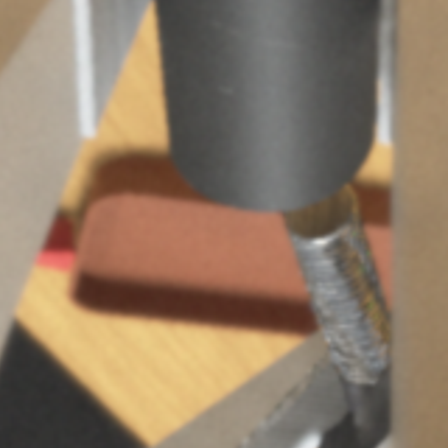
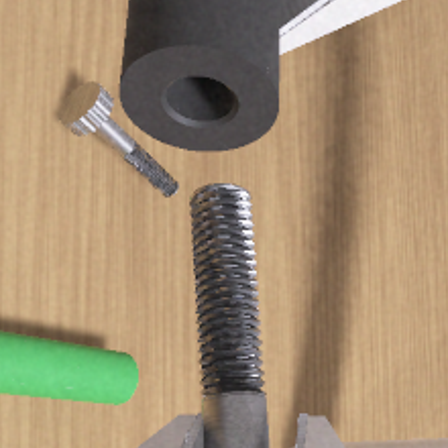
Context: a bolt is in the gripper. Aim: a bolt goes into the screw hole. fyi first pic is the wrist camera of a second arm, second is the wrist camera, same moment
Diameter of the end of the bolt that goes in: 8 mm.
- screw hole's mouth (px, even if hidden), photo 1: (273, 125)
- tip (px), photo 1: (319, 207)
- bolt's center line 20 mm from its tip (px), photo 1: (355, 319)
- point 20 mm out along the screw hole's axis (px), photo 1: (277, 255)
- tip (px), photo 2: (220, 195)
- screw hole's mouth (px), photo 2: (200, 103)
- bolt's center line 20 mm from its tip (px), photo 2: (230, 347)
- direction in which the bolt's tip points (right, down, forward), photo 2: [-0.10, -0.96, 0.25]
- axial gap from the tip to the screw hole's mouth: 12 mm
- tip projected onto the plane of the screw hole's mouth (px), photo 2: (223, 121)
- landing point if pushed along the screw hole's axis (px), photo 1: (318, 127)
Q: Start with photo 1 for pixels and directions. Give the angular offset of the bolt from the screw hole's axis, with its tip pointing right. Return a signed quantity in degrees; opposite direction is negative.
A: -11
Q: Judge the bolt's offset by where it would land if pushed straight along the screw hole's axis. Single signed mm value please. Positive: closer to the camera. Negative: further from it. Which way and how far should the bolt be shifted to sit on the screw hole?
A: -1
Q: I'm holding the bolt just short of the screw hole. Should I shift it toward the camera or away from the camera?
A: I should shift it away from the camera.
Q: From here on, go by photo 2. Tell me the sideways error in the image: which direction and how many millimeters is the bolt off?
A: Right, 3 mm
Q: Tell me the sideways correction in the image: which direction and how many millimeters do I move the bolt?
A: Left, 3 mm
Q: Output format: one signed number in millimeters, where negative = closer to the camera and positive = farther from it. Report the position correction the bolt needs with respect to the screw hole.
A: -3
